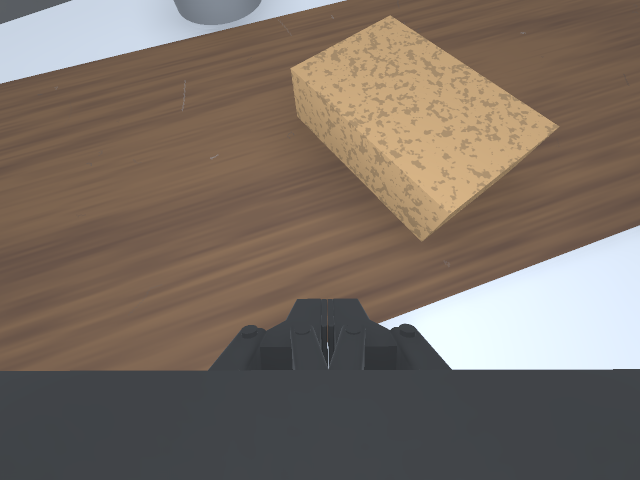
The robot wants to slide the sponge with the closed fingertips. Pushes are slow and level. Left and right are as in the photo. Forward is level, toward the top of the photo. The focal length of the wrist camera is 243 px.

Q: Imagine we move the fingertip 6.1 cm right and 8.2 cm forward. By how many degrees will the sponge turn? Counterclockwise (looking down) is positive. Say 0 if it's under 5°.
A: 35
